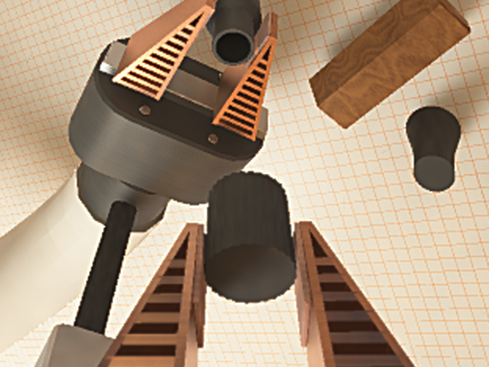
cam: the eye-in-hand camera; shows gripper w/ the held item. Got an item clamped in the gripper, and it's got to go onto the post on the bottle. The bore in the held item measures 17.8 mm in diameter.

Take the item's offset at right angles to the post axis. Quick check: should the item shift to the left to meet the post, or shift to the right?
It should shift to the left.
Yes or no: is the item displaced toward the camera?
No
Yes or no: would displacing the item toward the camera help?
Yes
